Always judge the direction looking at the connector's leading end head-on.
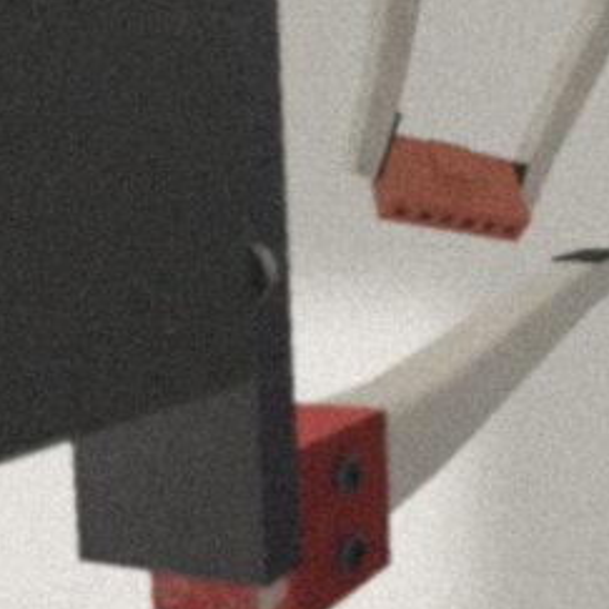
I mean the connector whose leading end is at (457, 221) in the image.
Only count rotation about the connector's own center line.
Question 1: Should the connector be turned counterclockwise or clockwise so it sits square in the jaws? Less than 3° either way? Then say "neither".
clockwise
